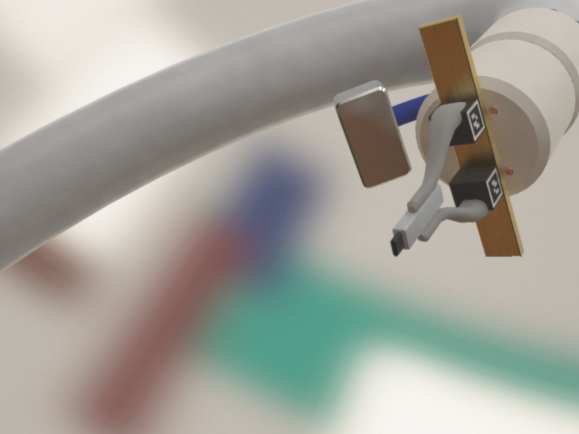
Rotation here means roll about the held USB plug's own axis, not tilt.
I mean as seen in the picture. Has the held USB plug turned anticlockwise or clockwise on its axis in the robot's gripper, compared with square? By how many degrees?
7.0 degrees clockwise
